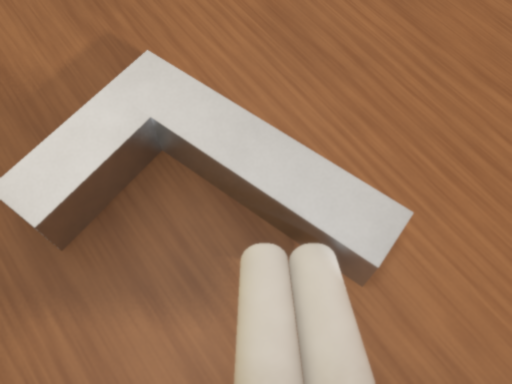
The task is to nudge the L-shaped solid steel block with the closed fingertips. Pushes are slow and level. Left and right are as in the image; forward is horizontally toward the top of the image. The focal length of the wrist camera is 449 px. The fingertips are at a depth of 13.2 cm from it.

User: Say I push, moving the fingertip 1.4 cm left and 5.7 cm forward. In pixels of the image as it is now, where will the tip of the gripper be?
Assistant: (243, 106)

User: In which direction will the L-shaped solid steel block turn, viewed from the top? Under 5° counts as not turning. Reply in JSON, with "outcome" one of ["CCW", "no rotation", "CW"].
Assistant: {"outcome": "CCW"}
